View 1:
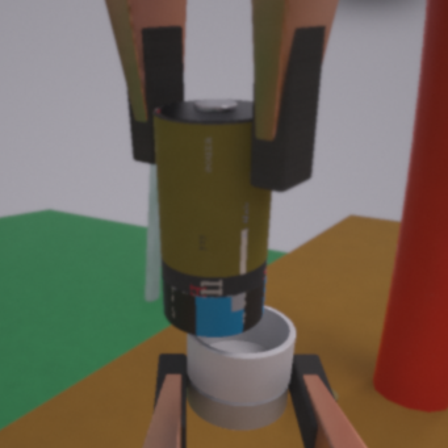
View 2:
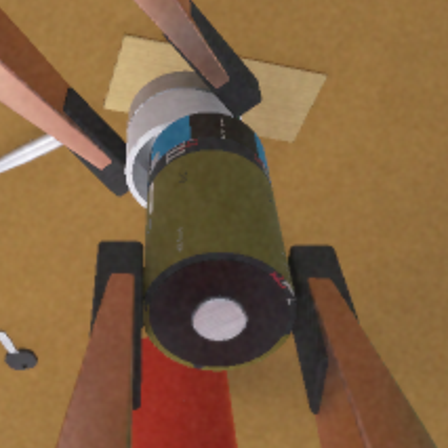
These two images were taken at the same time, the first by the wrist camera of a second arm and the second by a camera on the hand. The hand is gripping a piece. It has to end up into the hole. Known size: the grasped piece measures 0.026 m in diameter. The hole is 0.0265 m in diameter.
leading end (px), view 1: [213, 309]
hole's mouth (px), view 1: [241, 326]
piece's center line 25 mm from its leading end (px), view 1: [214, 219]
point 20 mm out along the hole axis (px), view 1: [245, 259]
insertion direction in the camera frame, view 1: [-0.01, 0.90, 0.44]
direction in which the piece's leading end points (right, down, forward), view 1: [0.02, 0.86, 0.50]
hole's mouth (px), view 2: [187, 173]
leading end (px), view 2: [206, 163]
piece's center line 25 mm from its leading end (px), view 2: [212, 228]
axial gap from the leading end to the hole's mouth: 7.4 mm
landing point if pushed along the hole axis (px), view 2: [205, 144]
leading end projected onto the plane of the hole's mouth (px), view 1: [212, 333]

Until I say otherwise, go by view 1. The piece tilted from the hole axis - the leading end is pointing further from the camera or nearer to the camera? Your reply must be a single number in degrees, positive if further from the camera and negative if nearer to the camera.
4

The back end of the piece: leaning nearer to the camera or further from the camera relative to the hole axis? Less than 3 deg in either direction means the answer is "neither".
nearer

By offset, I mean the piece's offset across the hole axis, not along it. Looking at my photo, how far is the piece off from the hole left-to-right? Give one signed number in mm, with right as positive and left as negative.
-7.7 mm

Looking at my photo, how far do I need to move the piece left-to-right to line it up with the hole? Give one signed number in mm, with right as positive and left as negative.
+7.7 mm

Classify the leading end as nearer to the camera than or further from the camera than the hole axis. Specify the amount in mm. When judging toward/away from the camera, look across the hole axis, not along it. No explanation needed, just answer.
nearer, 4.6 mm

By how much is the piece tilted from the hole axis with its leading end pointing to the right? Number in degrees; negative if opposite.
1

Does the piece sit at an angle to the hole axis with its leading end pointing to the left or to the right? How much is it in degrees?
right, 1 deg

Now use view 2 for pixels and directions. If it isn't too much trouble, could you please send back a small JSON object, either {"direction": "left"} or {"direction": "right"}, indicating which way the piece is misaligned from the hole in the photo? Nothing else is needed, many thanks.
{"direction": "right"}
